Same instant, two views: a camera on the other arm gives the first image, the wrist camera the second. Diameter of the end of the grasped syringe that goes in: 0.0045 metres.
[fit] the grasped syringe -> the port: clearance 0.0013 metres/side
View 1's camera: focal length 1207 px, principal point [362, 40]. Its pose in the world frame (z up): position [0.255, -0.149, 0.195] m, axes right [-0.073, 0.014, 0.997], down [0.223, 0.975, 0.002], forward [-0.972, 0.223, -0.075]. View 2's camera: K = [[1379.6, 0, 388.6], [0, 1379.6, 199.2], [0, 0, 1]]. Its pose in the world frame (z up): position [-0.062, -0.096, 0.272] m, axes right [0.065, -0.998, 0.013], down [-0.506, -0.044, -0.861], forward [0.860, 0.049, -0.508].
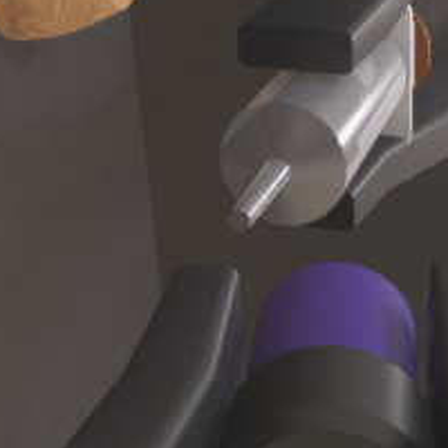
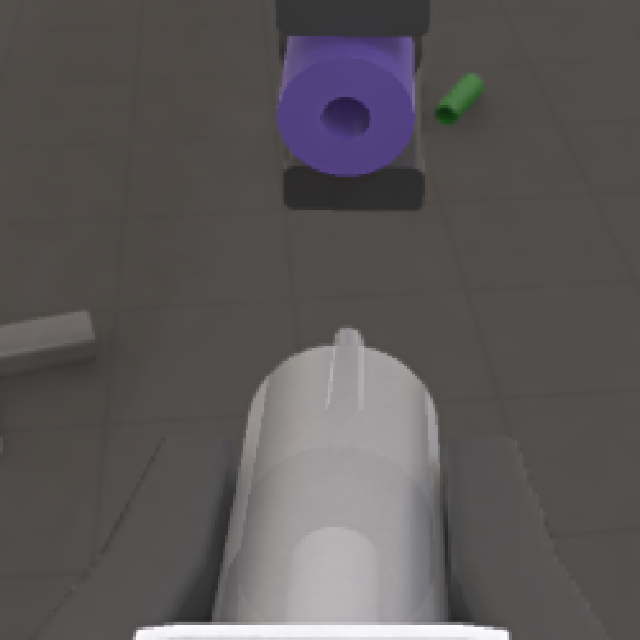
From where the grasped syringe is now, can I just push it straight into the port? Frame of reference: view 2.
No. Swing the grasped syringe's back end 13 degrees away from the camera, pivoting on its tip. Shift the grasped syringe 2.0 mm left and 15.3 mm toward the camera. Then slide it straight in.
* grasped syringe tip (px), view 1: [239, 221]
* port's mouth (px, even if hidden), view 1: [335, 334]
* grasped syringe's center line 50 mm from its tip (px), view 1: [324, 110]
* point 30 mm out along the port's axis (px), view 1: [341, 231]
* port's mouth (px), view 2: [346, 118]
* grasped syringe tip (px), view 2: [348, 340]
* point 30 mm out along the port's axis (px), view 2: [338, 239]
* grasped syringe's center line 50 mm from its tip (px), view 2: [334, 572]
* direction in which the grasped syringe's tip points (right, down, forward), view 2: [0.00, -0.37, 0.93]
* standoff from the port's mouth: 31.6 mm
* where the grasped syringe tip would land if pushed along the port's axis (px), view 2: [354, 205]
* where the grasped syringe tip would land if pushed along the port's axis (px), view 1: [212, 327]
